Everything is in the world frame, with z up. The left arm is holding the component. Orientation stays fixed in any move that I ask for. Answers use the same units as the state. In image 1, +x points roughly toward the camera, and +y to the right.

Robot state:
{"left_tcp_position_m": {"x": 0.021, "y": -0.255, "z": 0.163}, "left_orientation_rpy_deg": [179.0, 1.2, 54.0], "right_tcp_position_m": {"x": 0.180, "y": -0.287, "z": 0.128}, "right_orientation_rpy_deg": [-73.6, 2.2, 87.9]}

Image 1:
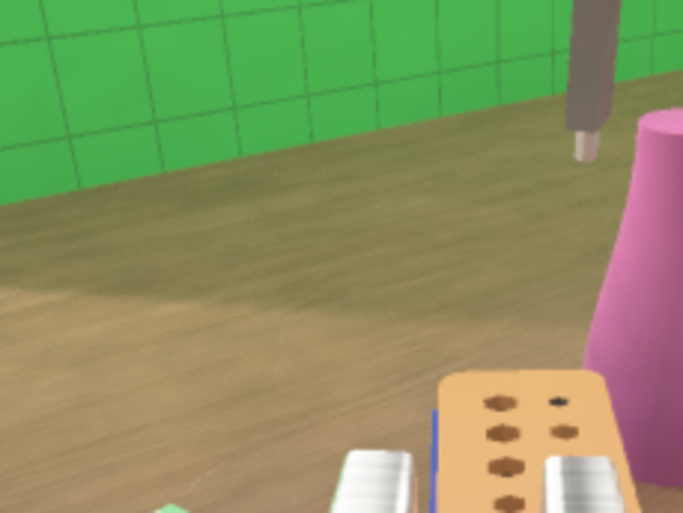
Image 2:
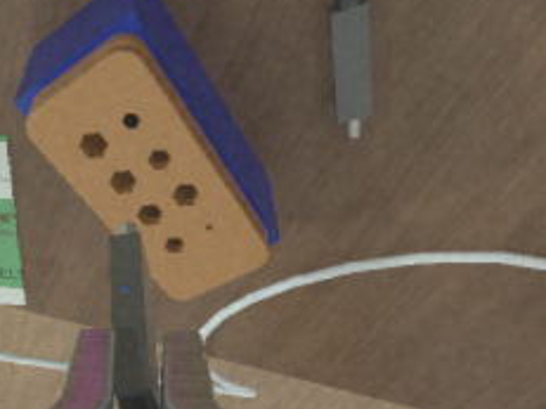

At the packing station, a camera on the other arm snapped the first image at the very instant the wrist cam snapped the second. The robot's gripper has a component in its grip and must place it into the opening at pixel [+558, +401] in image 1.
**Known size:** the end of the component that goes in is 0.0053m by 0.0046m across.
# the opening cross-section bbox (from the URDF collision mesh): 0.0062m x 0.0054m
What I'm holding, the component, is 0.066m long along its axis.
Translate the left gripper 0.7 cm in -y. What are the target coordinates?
{"x": 0.021, "y": -0.262, "z": 0.163}
